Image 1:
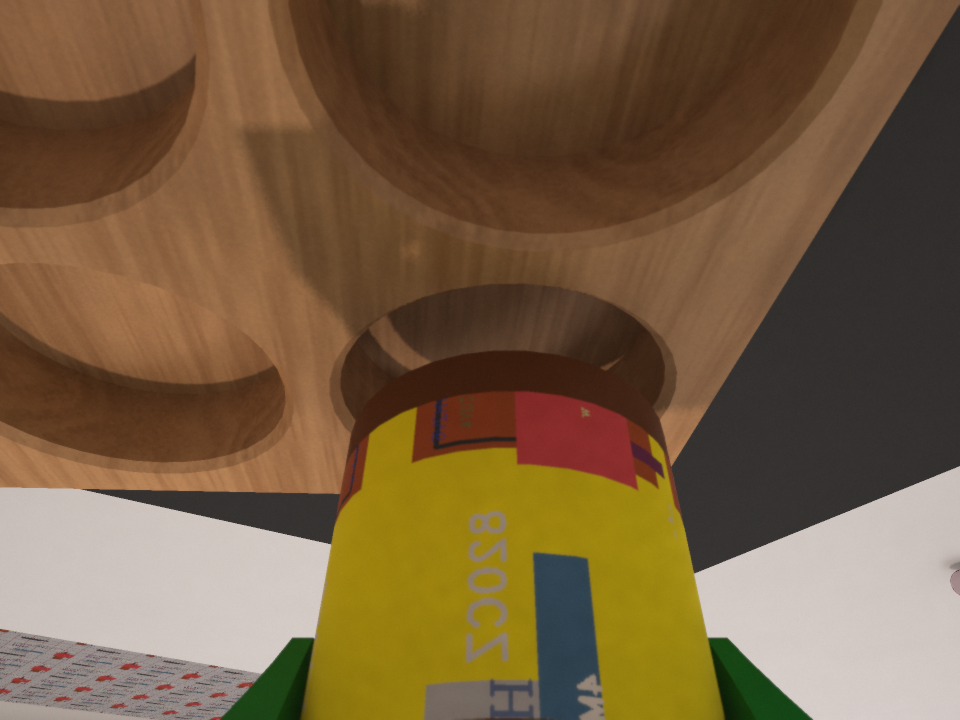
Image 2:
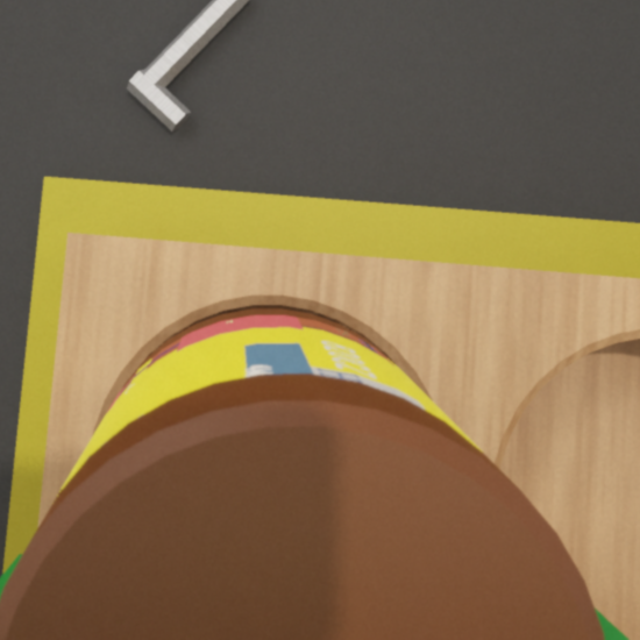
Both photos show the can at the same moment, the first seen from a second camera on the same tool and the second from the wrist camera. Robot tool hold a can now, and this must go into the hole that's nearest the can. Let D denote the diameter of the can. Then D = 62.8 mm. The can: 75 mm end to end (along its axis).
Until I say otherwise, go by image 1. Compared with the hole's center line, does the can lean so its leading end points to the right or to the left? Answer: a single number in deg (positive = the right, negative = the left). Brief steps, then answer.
Leading end at (506, 450)
30 mm back along its center line: (508, 590)
If it were straight, that would be at (513, 598)
The difference has a component of 4.3 px to the left
At about 5.67 px/mm, that's 4.3 / 5.67 = 0.8 mm
Its tail end leans asin(0.8 / 30) = 2° that way, so its leading end points to the right
So: 2
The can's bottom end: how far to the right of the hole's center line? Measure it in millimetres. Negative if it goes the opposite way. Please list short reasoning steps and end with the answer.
Leading end at (506, 450), hole at (502, 401)
Gap along the axis ≈ 10.6 mm
Pushed straight in, it lands at (504, 407)
Its miss has a component of 1.2 px to the right
Scale that way ≈ 4.72 px/mm
Offset = 1.2 / 4.72 = 0.3 mm
So: 0.3
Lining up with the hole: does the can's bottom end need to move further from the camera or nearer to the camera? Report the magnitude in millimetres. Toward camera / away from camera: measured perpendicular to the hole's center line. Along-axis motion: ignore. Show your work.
Leading end at (506, 450), hole at (502, 401)
Gap along the axis ≈ 10.6 mm
Pushed straight in, it lands at (504, 407)
Its miss has a component of 6.2 px further from the camera
Scale that way ≈ 2.6 px/mm
Offset = 6.2 / 2.6 = 2.4 mm
So: Nearer, 2.4 mm
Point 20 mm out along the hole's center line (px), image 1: (506, 487)
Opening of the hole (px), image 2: (268, 477)
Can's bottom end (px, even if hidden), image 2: (266, 476)
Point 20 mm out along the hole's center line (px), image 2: (269, 501)
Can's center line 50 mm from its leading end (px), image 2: (282, 605)
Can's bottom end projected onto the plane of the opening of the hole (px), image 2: (266, 464)
